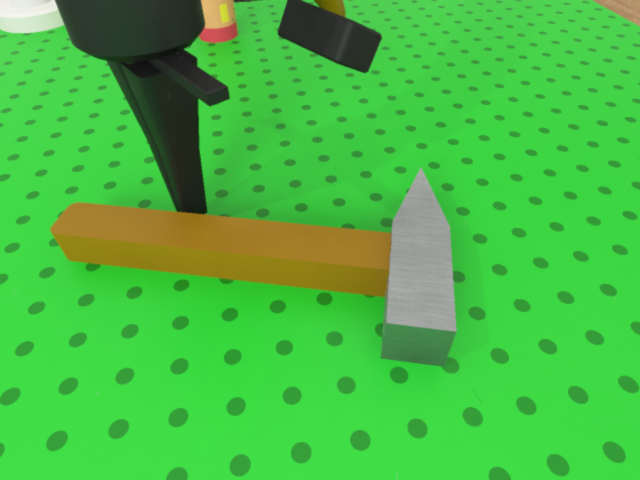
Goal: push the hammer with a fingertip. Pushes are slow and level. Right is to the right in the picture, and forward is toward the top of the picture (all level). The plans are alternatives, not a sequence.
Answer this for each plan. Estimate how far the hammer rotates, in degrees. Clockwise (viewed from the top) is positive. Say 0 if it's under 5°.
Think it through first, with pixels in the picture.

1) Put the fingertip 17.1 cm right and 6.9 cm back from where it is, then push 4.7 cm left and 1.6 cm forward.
Center of mass: (396, 266)
Path: (489, 298) to (396, 276)
Looking along the push, its line passes 0.1 cm right of the center of mass.
That leaves almost no lever to turn it.
Answer: 0

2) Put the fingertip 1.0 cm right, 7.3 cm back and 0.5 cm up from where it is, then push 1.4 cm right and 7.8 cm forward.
Center of mass: (396, 266)
Path: (182, 301) to (229, 203)
Looking along the push, its line passes 10.8 cm left of the center of mass.
Pushing on the left turns it clockwise.
Answer: 27

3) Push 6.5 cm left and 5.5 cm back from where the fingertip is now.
Center of mass: (396, 266)
Path: (192, 214) to (57, 282)
Looking along the push, its line passes 12.0 cm right of the center of mass.
Pushing on the right turns it counterclockwise.
Answer: -17

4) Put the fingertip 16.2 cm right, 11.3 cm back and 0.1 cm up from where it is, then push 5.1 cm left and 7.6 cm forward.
Center of mass: (396, 266)
Path: (495, 373) to (370, 253)
Looking along the push, its line passes 0.1 cm left of the center of mass.
The fingertip meets that side 47° from head-on, so it slides along it, and the force ends up left of the center of mass.
That turns it clockwise.
Answer: 32

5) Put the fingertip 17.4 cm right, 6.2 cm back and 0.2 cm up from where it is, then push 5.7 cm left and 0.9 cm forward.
Center of mass: (396, 266)
Path: (493, 285) to (385, 273)
The line of the push goes through the center of mass.
That leaves almost no lever to turn it.
Answer: 0

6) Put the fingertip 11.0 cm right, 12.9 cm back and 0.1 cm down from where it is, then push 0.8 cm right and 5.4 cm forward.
Center of mass: (396, 266)
Path: (385, 410) to (391, 309)
Looking along the push, its line passes 0.1 cm left of the center of mass.
That leaves almost no lever to turn it.
Answer: 0
